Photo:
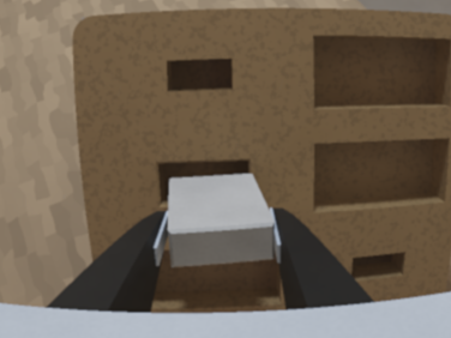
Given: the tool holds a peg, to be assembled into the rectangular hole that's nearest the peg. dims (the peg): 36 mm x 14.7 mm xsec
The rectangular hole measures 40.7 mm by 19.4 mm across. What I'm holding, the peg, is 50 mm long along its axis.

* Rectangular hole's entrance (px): (204, 183)
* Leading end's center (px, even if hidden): (211, 190)
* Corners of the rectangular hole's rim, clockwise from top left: (157, 164), (248, 160), (249, 202), (160, 205)
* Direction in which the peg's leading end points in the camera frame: [-0.16, -0.26, 0.95]
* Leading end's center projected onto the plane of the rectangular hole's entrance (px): (211, 188)
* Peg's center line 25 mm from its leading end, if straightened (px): (210, 209)
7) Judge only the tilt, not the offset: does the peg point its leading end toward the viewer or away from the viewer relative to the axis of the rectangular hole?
Toward
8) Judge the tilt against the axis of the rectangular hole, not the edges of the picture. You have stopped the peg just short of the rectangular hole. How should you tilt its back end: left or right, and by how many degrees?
Left, 6°
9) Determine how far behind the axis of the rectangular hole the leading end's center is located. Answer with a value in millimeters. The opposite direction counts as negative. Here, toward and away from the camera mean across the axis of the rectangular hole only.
+1.8
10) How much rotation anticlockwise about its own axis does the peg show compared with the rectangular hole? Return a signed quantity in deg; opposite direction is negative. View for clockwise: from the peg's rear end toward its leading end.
0
